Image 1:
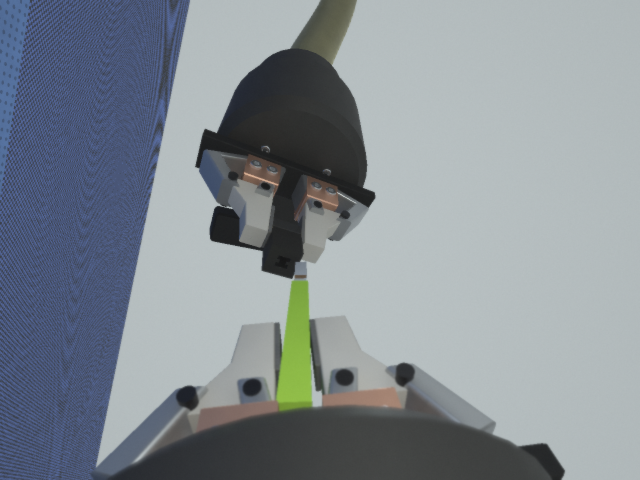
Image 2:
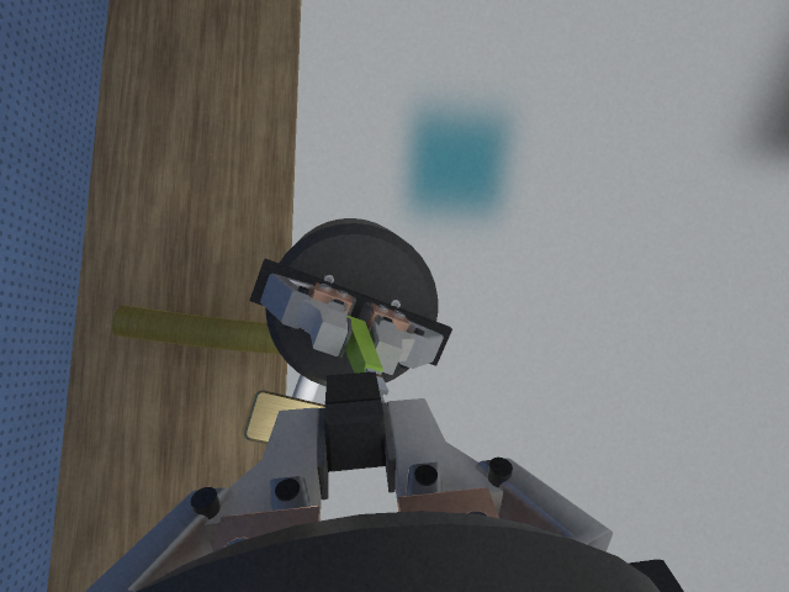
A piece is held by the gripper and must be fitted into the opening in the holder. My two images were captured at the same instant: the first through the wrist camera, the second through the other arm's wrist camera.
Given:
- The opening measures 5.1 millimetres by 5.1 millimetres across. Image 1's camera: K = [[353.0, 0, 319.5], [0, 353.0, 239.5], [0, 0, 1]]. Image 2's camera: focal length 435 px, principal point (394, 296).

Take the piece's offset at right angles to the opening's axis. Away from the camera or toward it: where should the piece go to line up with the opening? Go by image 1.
Toward it
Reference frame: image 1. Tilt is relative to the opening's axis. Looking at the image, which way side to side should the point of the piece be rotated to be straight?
Left
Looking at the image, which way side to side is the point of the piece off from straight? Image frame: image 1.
Right
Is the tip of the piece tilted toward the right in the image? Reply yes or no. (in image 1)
yes
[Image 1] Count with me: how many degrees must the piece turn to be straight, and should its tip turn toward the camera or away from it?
2 degrees, toward the camera.
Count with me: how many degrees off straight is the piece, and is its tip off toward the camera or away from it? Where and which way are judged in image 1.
2 degrees, away from the camera.
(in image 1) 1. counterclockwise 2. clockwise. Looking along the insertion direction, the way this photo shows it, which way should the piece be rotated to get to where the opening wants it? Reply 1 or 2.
2
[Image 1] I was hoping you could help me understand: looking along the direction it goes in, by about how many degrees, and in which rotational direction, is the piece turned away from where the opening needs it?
24° counterclockwise
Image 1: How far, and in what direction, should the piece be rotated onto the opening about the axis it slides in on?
24 degrees clockwise
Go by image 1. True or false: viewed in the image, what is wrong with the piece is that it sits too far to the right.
True
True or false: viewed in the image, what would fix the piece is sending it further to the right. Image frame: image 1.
False
